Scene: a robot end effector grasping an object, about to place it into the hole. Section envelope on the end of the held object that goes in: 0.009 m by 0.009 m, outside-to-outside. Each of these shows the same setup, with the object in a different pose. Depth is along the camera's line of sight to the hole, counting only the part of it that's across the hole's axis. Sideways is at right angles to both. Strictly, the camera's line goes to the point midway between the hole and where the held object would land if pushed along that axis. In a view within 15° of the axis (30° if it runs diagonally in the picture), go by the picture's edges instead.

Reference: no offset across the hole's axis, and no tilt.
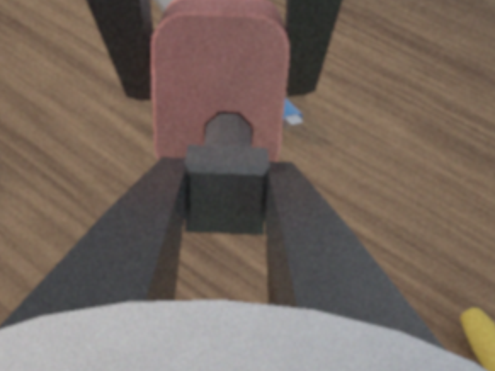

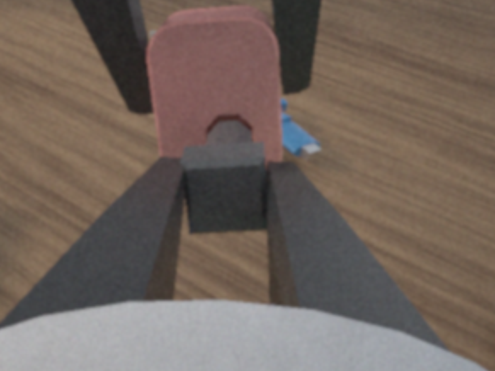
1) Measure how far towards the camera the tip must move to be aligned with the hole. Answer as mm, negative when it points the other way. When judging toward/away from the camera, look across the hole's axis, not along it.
0
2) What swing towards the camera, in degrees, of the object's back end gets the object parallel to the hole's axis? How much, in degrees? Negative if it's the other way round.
0
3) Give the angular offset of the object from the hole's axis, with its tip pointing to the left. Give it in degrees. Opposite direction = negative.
0
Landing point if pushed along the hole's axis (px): [230, 136]
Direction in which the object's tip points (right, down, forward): [0.04, -0.39, 0.92]

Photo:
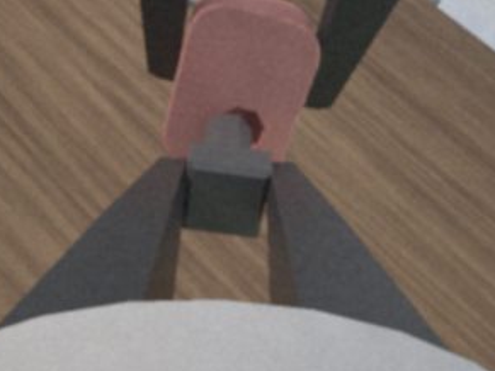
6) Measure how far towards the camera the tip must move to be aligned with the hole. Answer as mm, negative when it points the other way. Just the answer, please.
0
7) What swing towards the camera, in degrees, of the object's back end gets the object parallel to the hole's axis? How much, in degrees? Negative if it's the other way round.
0
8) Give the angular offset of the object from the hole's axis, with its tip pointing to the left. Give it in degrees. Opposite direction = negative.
0
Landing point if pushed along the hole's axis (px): [227, 129]
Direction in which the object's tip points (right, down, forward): [0.03, -0.48, 0.87]

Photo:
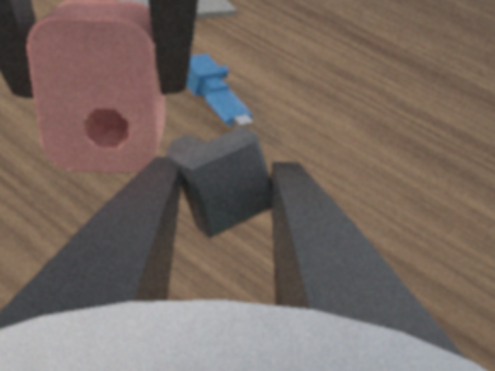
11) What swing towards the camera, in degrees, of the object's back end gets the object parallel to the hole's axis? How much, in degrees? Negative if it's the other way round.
-23
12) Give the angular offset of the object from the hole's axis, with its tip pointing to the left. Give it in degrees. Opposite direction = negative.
16
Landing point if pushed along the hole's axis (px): [190, 135]
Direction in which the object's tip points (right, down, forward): [-0.36, -0.19, 0.91]

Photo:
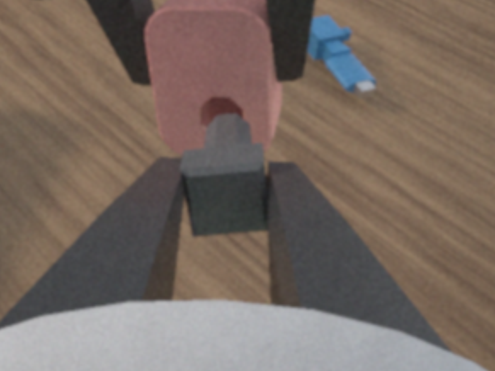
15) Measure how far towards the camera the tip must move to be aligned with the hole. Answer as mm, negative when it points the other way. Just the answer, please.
-2
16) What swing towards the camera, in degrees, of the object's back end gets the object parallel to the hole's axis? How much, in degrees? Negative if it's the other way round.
-9
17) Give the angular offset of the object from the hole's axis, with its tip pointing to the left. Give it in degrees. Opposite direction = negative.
8
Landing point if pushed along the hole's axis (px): [237, 114]
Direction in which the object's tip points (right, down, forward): [0.03, -0.48, 0.88]

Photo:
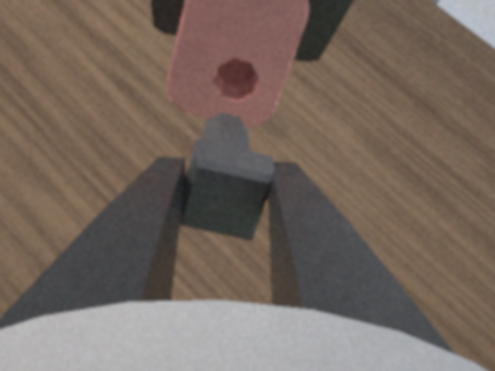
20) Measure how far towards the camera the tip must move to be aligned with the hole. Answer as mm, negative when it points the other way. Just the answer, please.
5
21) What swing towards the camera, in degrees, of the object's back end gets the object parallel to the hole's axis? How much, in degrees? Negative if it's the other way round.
0
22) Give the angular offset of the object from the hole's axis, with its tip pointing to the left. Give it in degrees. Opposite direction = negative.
1
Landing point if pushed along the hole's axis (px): [226, 99]
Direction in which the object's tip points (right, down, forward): [0.01, -0.49, 0.87]

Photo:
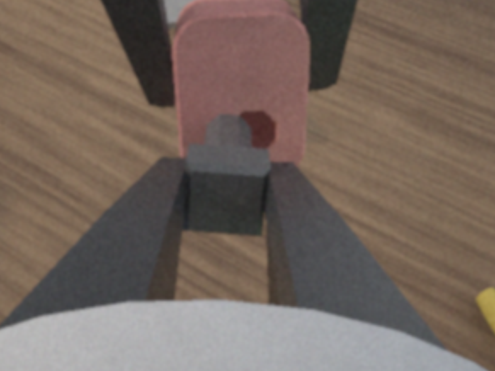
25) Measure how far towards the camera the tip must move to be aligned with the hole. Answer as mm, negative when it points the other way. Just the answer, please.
-1
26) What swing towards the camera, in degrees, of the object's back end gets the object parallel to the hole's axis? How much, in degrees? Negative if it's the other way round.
0
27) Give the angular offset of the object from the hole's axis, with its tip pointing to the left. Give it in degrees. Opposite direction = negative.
-4
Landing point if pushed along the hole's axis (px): [227, 133]
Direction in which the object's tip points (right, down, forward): [0.03, -0.48, 0.88]

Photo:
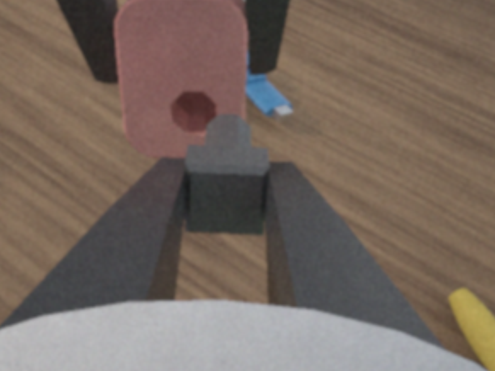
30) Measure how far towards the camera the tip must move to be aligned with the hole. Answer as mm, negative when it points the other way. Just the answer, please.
1
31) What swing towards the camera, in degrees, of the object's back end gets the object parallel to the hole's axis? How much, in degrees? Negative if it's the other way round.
0
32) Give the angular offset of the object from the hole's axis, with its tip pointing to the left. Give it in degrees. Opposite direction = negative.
0
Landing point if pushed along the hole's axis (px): [228, 122]
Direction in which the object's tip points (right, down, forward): [0.03, -0.48, 0.88]
